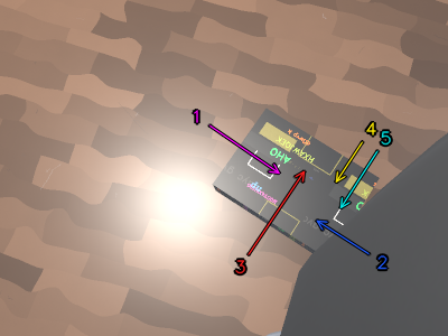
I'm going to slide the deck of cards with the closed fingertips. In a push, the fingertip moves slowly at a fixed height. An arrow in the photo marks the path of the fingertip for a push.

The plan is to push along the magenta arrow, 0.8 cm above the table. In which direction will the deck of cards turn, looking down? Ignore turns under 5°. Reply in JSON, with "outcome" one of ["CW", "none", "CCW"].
{"outcome": "none"}
